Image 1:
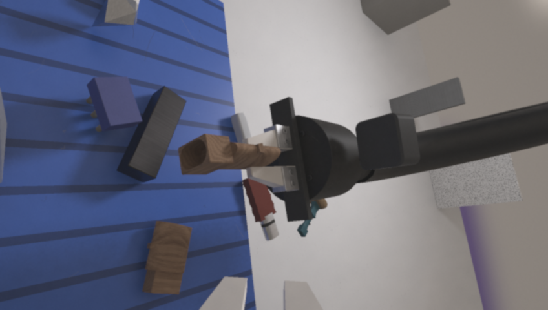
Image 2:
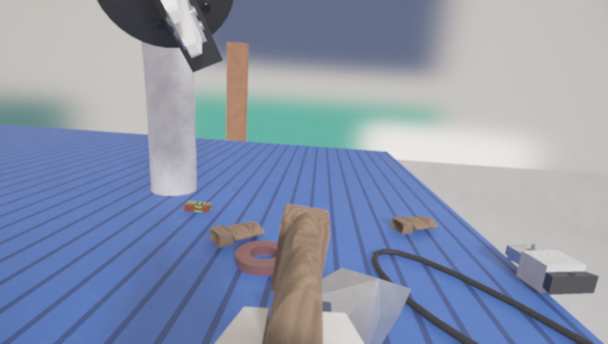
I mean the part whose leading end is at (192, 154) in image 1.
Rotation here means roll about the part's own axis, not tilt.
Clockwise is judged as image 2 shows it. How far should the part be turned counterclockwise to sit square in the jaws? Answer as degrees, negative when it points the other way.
+5
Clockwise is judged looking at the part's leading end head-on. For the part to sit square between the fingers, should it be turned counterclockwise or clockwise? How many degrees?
5° clockwise
